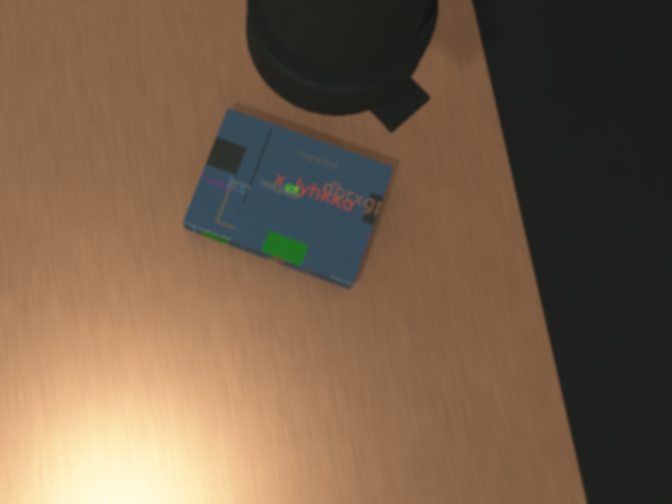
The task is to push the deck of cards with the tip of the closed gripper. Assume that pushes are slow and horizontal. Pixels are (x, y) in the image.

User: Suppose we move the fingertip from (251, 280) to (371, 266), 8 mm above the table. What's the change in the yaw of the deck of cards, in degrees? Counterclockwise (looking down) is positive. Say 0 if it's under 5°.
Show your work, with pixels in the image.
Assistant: In the image, it goes mostly right.
The center of mass is at (288, 198).
The push's line passes below the center of mass.
Pushing right, below the center of mass, turns it counterclockwise.
Answer: 17
